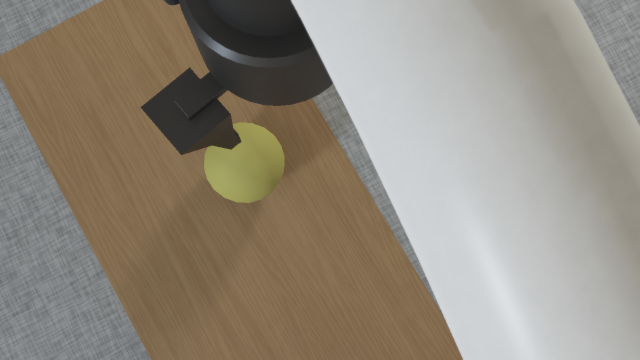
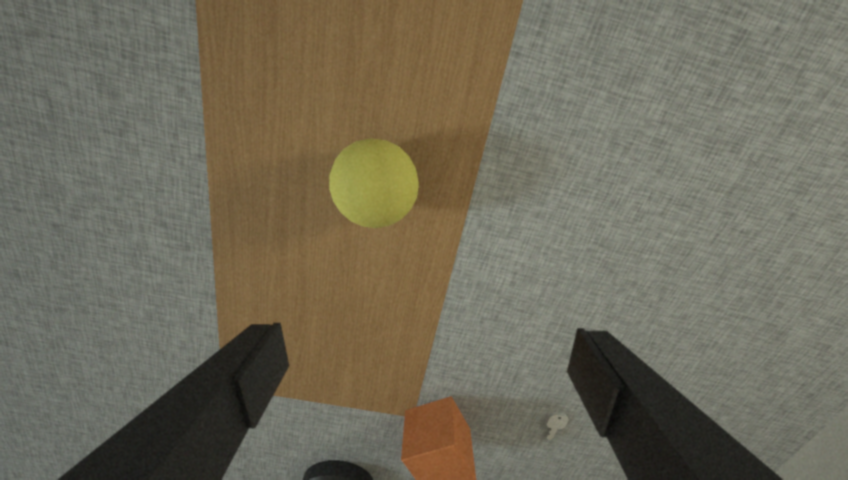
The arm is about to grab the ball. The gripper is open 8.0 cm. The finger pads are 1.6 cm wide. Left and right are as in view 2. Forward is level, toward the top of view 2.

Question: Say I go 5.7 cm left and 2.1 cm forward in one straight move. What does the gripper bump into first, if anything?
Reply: Nothing
